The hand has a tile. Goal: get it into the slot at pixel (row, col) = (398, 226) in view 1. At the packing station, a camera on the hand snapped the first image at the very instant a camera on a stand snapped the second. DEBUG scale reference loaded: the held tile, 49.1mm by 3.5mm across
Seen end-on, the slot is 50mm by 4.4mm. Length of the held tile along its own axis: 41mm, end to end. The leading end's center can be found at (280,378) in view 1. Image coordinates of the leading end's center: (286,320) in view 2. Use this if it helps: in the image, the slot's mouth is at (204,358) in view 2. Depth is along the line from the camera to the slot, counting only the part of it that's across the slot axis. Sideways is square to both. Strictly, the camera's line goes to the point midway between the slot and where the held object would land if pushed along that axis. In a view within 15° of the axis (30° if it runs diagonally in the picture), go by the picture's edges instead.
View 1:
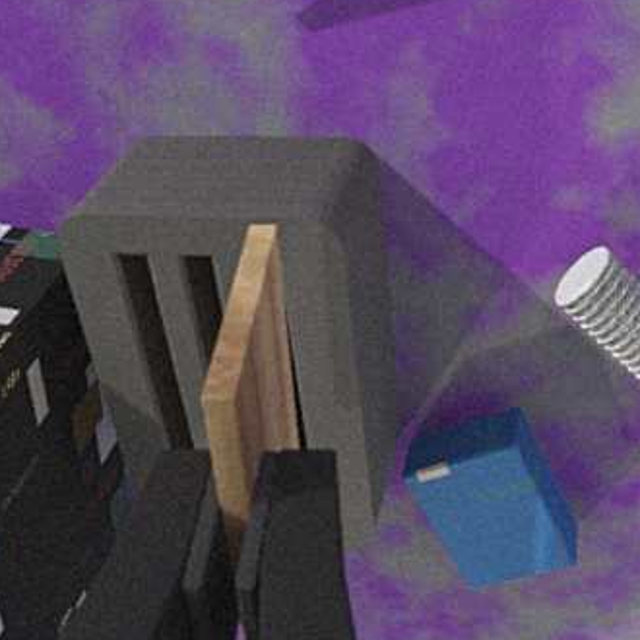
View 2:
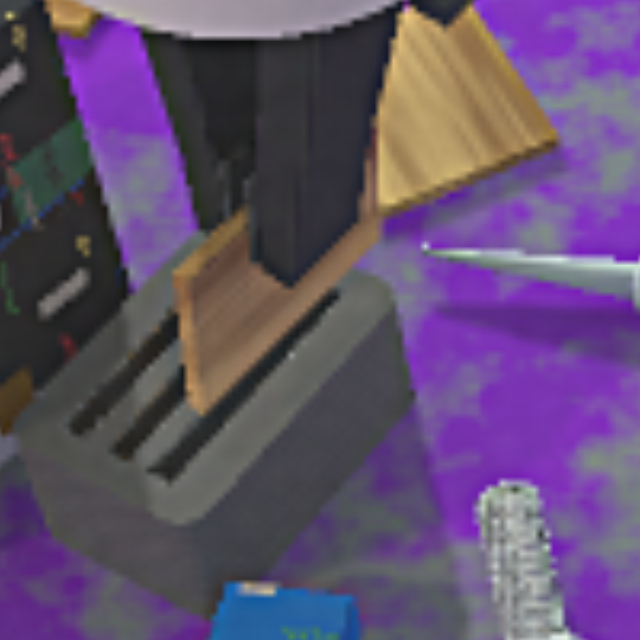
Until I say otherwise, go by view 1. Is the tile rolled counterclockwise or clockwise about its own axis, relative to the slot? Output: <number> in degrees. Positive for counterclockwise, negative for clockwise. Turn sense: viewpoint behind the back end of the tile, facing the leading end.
-3

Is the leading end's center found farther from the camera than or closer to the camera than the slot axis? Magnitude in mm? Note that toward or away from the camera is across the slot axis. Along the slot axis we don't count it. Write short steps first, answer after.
View 1: leading end at (280,378), slot at (226,398)
View 2: leading end at (286,320), slot at (204,358)
Let g be the gap along the axis, d the offset away from view 1's camera, and s the offset to the right in view 1
s ≈ 6.2 mm
In view 1 it looks -6.4 mm out along the axis: 0.64 g + 0.77 d - 0.02 s = -6.4
In view 2 it looks 15.9 mm across the axis (right is positive): -0.99 d + 0.17 s = 15.9
Solving: g = 8.2 mm, d = -15.0 mm
Answer: 15.0 mm closer

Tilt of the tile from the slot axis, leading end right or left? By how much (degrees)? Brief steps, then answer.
Leading end at (280,378)
10 mm back along its center line: (273,417)
If it were straight, that would be at (263,417)
The difference has a component of 8.8 px right
At about 7.13 px/mm, that's 8.8 / 7.13 = 1.2 mm
Its back end leans asin(1.2 / 10) = 7° that way, so its leading end points left
Answer: 7° left

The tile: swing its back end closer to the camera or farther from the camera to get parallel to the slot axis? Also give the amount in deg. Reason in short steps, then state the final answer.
If it were straight, the tile would be seen about 37° from end-on
It's seen about 34° from end-on
Its back end leans 37 - 34 = 3° closer to the camera, so its leading end points farther from the camera
Answer: 3° farther

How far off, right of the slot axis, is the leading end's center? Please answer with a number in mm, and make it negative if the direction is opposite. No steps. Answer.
6.2

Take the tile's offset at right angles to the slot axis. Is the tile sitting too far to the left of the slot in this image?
No
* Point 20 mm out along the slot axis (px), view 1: (188,475)
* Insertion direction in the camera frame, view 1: [0.14, -0.66, 0.74]
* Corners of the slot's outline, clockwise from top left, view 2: (279,263), (298,272), (126,457), (107,447)
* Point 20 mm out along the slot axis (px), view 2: (185,288)
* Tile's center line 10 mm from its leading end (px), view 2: (284,288)
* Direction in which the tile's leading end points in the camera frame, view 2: [-0.08, 0.60, 0.80]
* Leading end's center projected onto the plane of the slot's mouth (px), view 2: (293,349)
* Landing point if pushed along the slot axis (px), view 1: (293,348)

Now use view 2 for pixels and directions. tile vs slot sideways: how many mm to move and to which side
16.0 mm, left

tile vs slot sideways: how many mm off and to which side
16.0 mm, right

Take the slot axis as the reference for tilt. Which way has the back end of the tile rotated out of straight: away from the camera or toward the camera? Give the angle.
Toward the camera, 6°

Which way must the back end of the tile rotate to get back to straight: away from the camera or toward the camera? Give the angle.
Away from the camera, 6°
